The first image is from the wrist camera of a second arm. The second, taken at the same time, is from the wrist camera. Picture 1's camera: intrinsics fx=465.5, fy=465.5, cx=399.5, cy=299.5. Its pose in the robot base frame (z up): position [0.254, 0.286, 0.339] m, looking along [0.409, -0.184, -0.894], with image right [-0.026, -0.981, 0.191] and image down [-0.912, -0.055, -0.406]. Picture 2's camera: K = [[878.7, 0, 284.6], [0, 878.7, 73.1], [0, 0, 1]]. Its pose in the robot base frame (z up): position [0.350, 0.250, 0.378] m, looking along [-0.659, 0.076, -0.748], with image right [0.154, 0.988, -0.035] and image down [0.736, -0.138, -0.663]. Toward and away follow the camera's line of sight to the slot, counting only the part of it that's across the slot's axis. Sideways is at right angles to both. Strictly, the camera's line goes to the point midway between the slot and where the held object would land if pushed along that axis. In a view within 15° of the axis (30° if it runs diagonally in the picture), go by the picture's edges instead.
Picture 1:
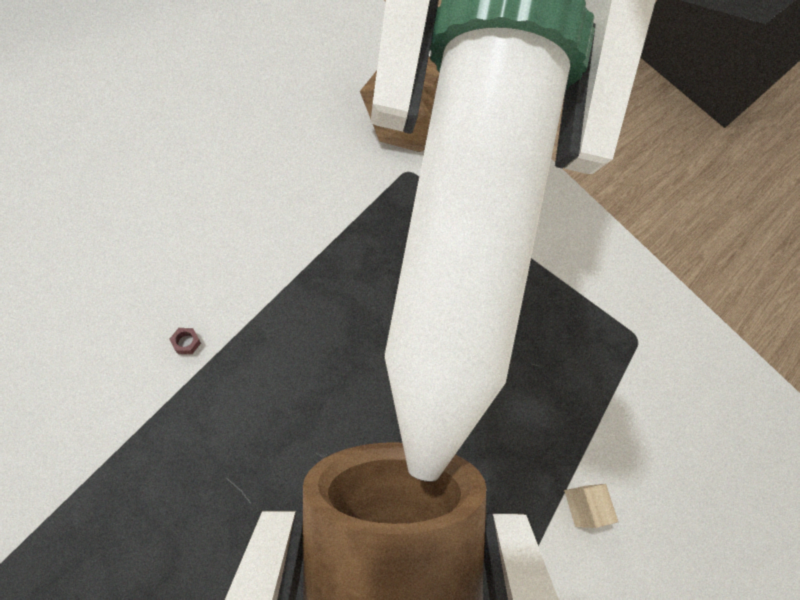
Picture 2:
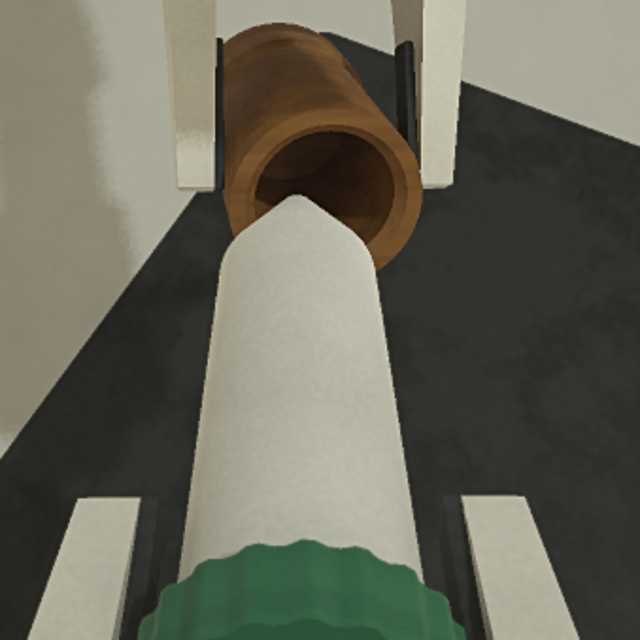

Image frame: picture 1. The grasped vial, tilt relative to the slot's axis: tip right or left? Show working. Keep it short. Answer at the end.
Tip at (423, 473)
50 mm back along its center line: (469, 240)
If it were straight, that would be at (428, 235)
The difference has a component of 42.9 px right
At about 4.92 px/mm, that's 42.9 / 4.92 = 8.7 mm
Its back end leans asin(8.7 / 50) = 10° that way, so its tip points left
Answer: Left
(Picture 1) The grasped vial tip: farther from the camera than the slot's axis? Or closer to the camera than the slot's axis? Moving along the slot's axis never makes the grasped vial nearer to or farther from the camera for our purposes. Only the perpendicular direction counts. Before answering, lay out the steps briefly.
Picture 1: tip at (423, 473), slot at (394, 479)
Picture 2: tip at (296, 210), slot at (327, 202)
Let g be the gap along the axis, d the offset away from picture 1's camera, and s the offset to the right in picture 1
s ≈ 6.0 mm
In picture 1 it looks 1.2 mm out along the axis: 0.89 g + 0.46 d - 0.01 s = 1.2
In picture 2 it looks -5.8 mm across the axis (right is positive): -0.51 d - 0.86 s = -5.8
Solving: g = 0.8 mm, d = 1.3 mm
Answer: Farther
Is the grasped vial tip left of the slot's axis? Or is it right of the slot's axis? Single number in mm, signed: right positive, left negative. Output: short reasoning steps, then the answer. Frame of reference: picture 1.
Tip at (423, 473), slot at (394, 479)
Gap along the axis ≈ 0.8 mm
Pushed straight in, it lands at (423, 477)
Its miss has a component of 28.4 px right
Scale that way ≈ 4.76 px/mm
Offset = 28.4 / 4.76 = 6.0 mm
Answer: 6.0
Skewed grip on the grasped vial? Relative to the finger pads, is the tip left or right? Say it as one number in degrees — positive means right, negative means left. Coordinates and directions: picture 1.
0
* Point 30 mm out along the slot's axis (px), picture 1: (396, 338)
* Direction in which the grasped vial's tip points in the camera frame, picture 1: [-0.19, 0.98, 0.03]
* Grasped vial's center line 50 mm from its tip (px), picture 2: (298, 395)
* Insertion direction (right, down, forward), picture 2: [-0.17, -0.29, 0.94]
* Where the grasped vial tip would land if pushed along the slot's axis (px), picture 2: (296, 208)
